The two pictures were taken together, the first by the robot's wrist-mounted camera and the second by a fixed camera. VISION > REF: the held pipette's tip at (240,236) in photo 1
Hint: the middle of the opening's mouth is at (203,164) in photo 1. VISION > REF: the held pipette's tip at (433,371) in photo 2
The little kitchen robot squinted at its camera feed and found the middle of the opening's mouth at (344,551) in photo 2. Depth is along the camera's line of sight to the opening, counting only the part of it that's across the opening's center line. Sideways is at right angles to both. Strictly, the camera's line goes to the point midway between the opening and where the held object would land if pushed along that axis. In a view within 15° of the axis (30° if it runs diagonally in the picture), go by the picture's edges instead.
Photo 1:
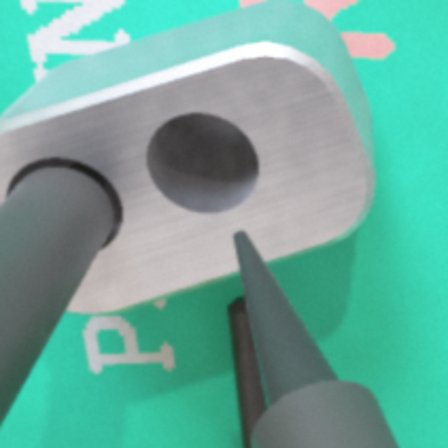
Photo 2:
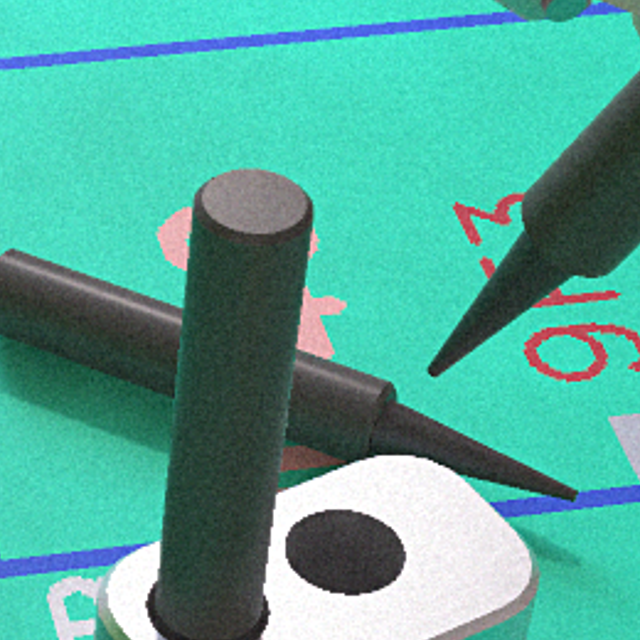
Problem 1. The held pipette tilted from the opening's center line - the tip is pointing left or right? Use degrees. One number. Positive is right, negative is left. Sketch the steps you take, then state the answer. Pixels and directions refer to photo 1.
Tip at (240,236)
30 mm back along its center line: (307,402)
If it were straight, that would be at (209,352)
The difference has a component of 112.8 px right
At about 9.51 px/mm, that's 112.8 / 9.51 = 11.9 mm
Its back end leans asin(11.9 / 30) = 23° that way, so its tip points left
So: -23
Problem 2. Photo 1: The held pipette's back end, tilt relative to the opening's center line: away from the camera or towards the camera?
away
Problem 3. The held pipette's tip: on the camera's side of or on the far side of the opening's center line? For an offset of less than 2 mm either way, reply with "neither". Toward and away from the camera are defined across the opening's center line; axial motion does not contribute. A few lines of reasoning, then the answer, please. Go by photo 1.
Photo 1: tip at (240,236), opening at (203,164)
Photo 2: tip at (433,371), opening at (344,551)
Let g be the gap along the axis, d the offset away from photo 1's camera, and s the offset to the right in photo 1
s ≈ 7.7 mm
In photo 1 it looks 7.0 mm out along the axis: 0.37 g + 0.93 d - 0.06 s = 7.0
In photo 2 it looks 25.1 mm out along the axis: 0.71 g - 0.7 d + 0.01 s = 25.1
Solving: g = 31.0 mm, d = -4.3 mm
So: camera's side
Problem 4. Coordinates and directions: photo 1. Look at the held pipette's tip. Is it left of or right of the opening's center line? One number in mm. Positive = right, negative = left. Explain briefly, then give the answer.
Tip at (240,236), opening at (203,164)
Gap along the axis ≈ 30.8 mm
Pushed straight in, it lands at (260,157)
Its miss has a component of 52.1 px right
Scale that way ≈ 6.75 px/mm
Offset = 52.1 / 6.75 = 7.7 mm
So: 7.7
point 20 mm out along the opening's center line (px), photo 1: (183,213)
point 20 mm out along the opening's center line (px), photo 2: (361,445)
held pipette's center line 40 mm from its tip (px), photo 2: (601,198)
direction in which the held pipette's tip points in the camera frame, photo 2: [-0.38, 0.49, 0.79]
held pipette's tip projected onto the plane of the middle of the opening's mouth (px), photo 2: (403,538)
